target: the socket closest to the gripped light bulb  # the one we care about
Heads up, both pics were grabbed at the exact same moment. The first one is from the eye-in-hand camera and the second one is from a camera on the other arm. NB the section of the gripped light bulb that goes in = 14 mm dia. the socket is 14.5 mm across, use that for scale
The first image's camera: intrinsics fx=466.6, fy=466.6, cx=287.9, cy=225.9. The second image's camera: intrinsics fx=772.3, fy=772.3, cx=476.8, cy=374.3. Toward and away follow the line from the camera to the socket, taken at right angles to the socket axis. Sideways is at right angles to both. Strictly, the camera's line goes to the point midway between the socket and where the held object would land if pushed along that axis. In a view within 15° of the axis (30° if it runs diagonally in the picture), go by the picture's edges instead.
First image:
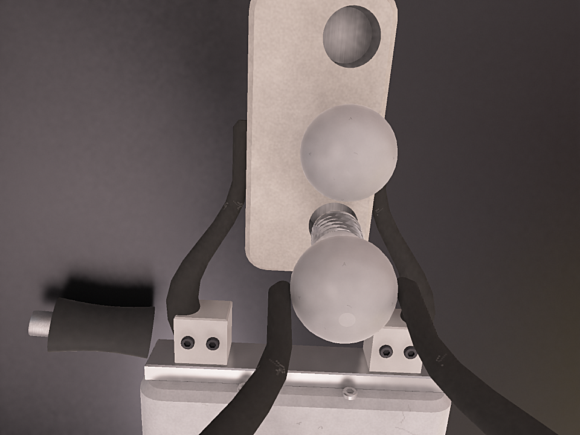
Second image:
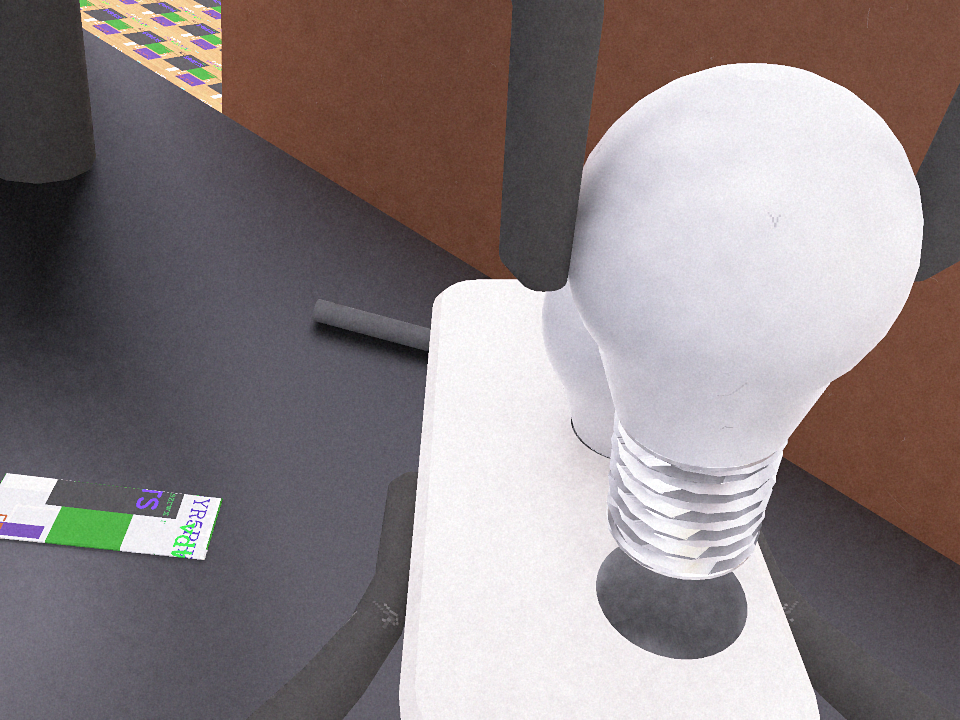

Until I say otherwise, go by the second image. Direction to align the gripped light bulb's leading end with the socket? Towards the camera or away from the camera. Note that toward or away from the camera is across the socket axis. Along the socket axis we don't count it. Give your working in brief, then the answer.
The second image: leading end at (680, 523), socket at (670, 593)
The first image: leading end at (336, 232), socket at (333, 225)
Let g be the gap along the axis, d the offset away from the second image's camera, and s the offset to the right in the second image
s ≈ -0.6 mm
In the second image it looks 6.4 mm out along the axis: 0.64 g + 0.77 d = 6.4
In the first image it looks 2.0 mm out along the axis: 0.41 g - 0.73 d + 0.55 s = 2.0
Solving: g = 8.3 mm, d = 1.4 mm
=> Towards
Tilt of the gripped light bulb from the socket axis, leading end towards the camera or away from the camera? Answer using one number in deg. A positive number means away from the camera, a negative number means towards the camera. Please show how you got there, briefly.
Leading end at (680, 523)
30 mm back along its center line: (733, 228)
If it were straight, that would be at (748, 226)
The difference has a component of 4.4 px towards the camera
At about 6.21 px/mm, that's 4.4 / 6.21 = 0.7 mm
Its rear end leans asin(0.7 / 30) = 1° that way, so its leading end points away from the camera
=> +1
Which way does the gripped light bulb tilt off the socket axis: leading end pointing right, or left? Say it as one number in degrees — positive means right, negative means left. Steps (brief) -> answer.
Leading end at (680, 523)
30 mm back along its center line: (733, 228)
If it were straight, that would be at (748, 226)
The difference has a component of 13.5 px left
At about 15.09 px/mm, that's 13.5 / 15.09 = 0.9 mm
Its rear end leans asin(0.9 / 30) = 2° that way, so its leading end points right
=> +2
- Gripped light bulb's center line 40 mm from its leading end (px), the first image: (346, 318)
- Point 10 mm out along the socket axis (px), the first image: (336, 240)
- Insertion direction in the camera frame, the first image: [0.00, -0.40, 0.92]
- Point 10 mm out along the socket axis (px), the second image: (687, 522)
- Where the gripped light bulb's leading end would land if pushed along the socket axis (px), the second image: (667, 580)
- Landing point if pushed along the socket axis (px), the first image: (333, 220)
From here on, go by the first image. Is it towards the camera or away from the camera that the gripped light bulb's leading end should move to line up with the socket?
Away
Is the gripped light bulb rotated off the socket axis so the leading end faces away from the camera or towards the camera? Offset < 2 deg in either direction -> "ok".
ok
